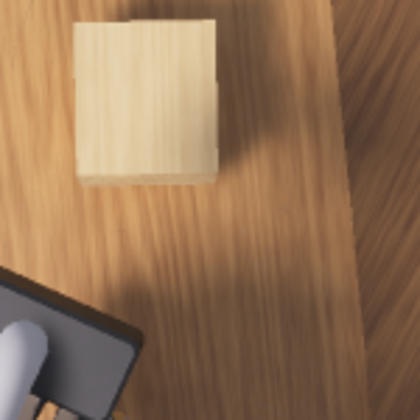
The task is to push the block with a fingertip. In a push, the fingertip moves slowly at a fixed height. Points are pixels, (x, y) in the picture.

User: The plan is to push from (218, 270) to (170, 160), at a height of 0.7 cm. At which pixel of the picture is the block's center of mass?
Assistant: (146, 106)

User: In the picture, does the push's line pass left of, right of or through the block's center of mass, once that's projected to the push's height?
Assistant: Through it

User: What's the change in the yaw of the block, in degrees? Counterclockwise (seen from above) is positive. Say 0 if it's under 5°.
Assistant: 0
